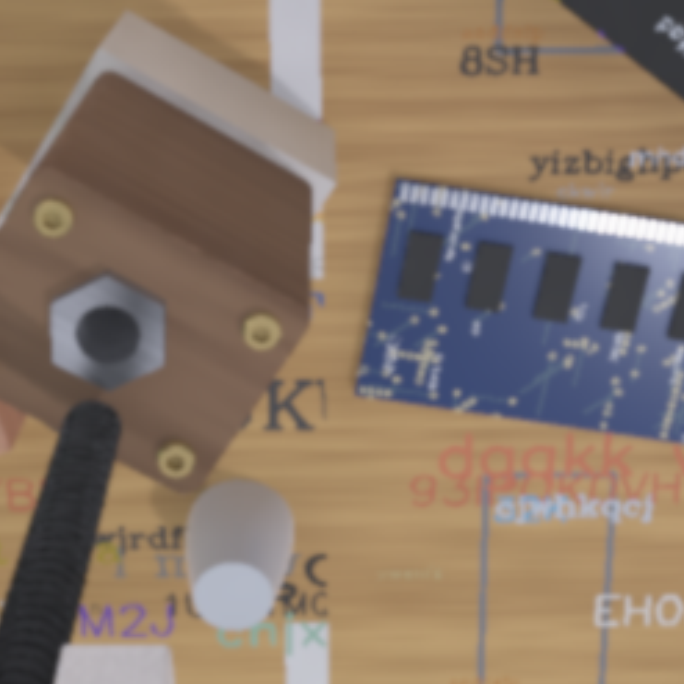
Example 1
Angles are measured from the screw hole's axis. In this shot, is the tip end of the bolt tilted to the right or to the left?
It's tilted to the left.

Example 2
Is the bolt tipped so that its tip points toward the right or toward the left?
Its tip points toward the left.

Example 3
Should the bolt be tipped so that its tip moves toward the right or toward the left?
Its tip should move toward the right.

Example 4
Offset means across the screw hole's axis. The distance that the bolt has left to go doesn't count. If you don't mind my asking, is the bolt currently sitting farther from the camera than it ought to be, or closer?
farther

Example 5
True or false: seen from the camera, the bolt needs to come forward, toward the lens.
True

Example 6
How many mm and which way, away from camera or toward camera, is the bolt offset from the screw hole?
11 mm away from the camera.
